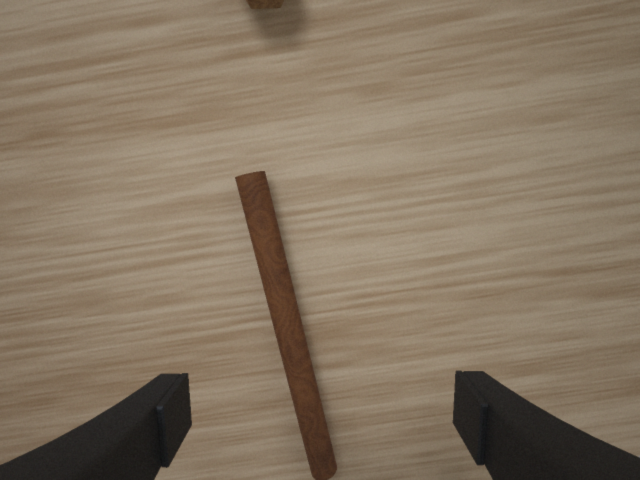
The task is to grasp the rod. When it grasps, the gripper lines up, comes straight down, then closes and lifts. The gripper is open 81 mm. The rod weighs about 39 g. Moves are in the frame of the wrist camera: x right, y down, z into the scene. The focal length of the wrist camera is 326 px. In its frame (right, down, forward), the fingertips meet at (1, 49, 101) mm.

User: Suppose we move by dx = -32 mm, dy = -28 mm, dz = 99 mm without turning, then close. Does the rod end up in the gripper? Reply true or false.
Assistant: false

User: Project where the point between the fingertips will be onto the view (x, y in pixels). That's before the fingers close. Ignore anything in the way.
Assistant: (268, 273)

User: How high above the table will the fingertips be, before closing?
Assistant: 27 mm
